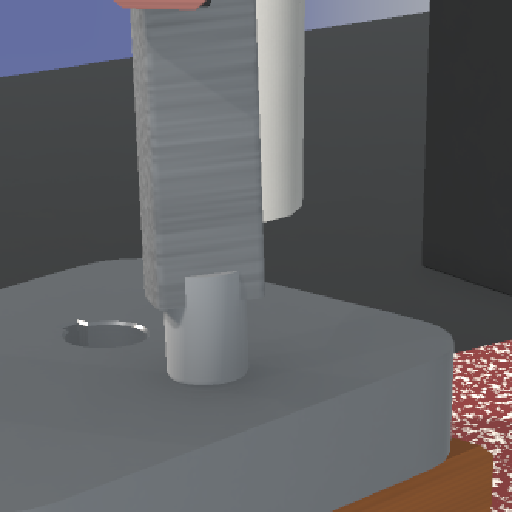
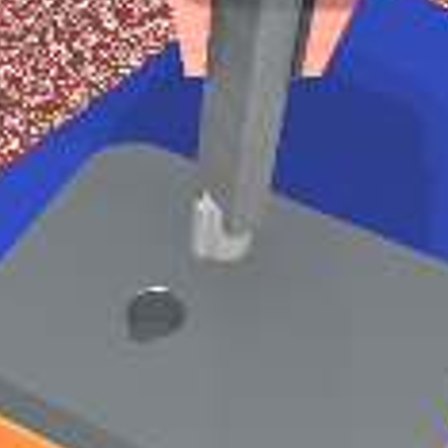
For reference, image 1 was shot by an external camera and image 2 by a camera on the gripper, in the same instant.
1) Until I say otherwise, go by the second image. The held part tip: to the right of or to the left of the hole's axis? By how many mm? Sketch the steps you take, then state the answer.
Leading end at (224, 241), hole at (155, 312)
Gap along the axis ≈ 0.3 mm
Pushed straight in, it lands at (224, 242)
Its miss has a component of 62.8 px to the right
Scale that way ≈ 6.7 px/mm
Offset = 62.8 / 6.7 = 9.4 mm
Final answer: Right, 9.4 mm

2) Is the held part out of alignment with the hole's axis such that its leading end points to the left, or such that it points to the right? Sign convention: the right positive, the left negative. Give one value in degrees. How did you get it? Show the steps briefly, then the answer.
Leading end at (224, 241)
30 mm back along its center line: (243, 94)
If it were straight, that would be at (241, 88)
The difference has a component of 1.8 px to the right
At about 7.77 px/mm, that's 1.8 / 7.77 = 0.2 mm
Its top leans asin(0.2 / 30) = 0° that way
Final answer: 0

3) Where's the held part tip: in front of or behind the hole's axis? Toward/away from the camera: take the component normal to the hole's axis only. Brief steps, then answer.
The second image: leading end at (224, 241), hole at (155, 312)
The first image: leading end at (207, 372), hole at (105, 334)
Let g be the gap along the axis, d the offset away from the second image's camera, and s the offset to the right in the second image
s ≈ 9.4 mm
In the second image it looks 11.2 mm out along the axis: 0.61 g + 0.79 d - 0.04 s = 11.2
In the first image it looks -4.0 mm out along the axis: 0.95 g - 0.11 d - 0.28 s = -4.0
Solving: g = 0.2 mm, d = 14.5 mm
Final answer: Behind

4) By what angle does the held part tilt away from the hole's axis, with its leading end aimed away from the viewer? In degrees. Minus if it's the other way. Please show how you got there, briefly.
Leading end at (224, 241)
30 mm back along its center line: (243, 94)
If it were straight, that would be at (241, 88)
The difference has a component of 5.5 px toward the viewer
At about 5.16 px/mm, that's 5.5 / 5.16 = 1.1 mm
Its top leans asin(1.1 / 30) = 2° that way, so its leading end points away from the viewer
Final answer: +2

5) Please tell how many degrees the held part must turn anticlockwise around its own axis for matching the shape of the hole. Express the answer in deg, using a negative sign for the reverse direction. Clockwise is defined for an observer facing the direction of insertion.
+31

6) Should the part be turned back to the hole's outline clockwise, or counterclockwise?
counterclockwise
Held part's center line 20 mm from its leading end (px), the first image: (199, 173)
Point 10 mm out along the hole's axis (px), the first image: (103, 241)
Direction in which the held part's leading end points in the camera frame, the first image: [0.08, 0.93, 0.35]
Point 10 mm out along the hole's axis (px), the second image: (157, 268)
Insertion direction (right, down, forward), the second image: [0.01, 0.59, 0.81]
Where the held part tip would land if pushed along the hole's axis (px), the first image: (207, 375)

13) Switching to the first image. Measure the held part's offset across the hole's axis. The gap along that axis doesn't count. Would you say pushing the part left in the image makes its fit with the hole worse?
No

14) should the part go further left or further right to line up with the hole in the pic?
further left
